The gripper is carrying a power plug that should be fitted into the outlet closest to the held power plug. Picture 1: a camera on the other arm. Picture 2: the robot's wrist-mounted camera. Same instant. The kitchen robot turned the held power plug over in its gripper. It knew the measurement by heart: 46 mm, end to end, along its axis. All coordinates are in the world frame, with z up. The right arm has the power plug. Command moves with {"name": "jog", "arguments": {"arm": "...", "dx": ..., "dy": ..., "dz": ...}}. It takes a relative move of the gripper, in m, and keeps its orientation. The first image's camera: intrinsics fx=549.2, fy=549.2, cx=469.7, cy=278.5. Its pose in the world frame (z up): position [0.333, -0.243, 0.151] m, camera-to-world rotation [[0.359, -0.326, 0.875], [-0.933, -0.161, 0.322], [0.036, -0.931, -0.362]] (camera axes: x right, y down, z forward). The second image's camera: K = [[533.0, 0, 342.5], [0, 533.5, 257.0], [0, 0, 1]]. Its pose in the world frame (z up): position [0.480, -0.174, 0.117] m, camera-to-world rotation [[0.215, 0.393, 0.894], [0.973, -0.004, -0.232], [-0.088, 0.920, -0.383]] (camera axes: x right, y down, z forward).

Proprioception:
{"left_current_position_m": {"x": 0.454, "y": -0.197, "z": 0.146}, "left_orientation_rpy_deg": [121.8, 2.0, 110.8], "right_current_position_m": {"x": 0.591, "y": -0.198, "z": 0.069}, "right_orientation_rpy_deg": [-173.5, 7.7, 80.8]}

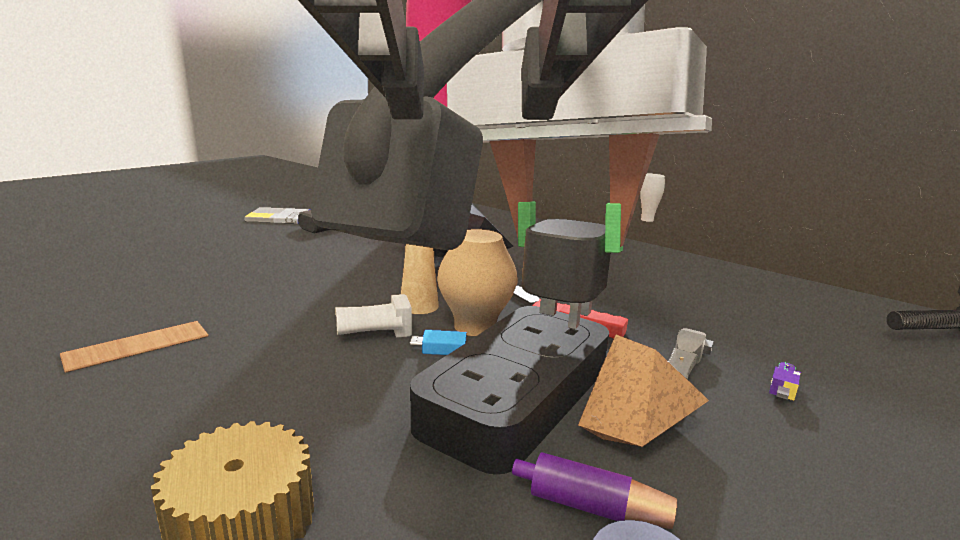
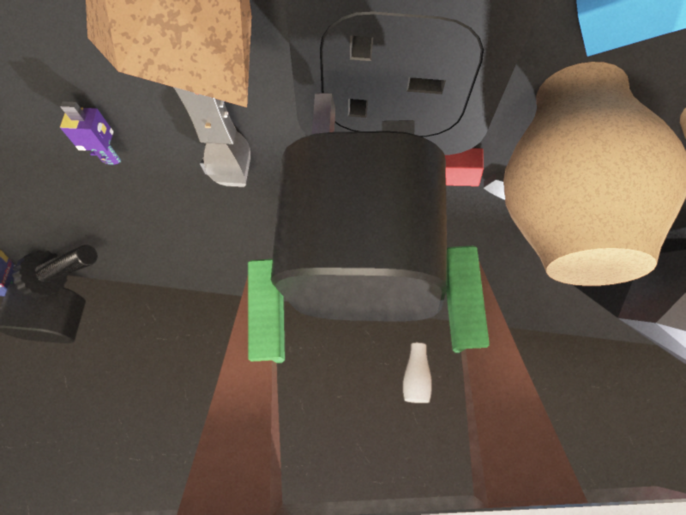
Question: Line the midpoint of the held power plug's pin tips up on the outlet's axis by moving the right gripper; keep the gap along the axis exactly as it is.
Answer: {"name": "jog", "arguments": {"arm": "right", "dx": -0.002, "dy": 0.007, "dz": 0.000}}
